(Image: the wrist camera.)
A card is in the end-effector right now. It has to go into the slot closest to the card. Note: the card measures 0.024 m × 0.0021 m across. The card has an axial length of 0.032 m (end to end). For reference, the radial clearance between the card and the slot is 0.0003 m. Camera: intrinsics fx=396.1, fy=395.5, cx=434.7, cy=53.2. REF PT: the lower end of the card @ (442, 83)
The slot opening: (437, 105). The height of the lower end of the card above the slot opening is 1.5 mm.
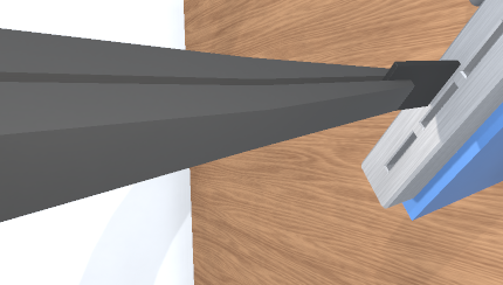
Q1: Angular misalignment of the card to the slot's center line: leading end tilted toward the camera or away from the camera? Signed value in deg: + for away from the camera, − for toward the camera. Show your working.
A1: If it were straight, the card would be seen about 41° from end-on
It's seen about 41° from end-on
Its back end leans 41 - 41 = 0°
=> 0

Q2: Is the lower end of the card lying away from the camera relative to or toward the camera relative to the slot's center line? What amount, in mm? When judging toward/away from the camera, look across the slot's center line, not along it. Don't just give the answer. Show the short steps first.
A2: Leading end at (442, 83), slot at (437, 105)
Gap along the axis ≈ 1.5 mm
Pushed straight in, it lands at (445, 83)
Its miss has a component of 10.1 px toward the camera
Scale that way ≈ 1.92 px/mm
Offset = 10.1 / 1.92 = 5.3 mm
=> toward, 5.3 mm

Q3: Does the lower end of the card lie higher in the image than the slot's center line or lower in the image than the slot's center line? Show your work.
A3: Leading end at (442, 83), slot at (437, 105)
Gap along the axis ≈ 1.5 mm
Pushed straight in, it lands at (445, 83)
Its miss has a component of 21.2 px up in the image
Scale that way ≈ 2.56 px/mm
Offset = 21.2 / 2.56 = 8.3 mm
=> higher
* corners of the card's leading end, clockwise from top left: (458, 60), (461, 64), (427, 106), (425, 102)
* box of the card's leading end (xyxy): [425, 60, 461, 106]
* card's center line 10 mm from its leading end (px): (424, 85)
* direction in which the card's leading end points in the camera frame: [0.67, 0.00, 0.75]
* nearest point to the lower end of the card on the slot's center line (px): (435, 106)
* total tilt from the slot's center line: 0 deg
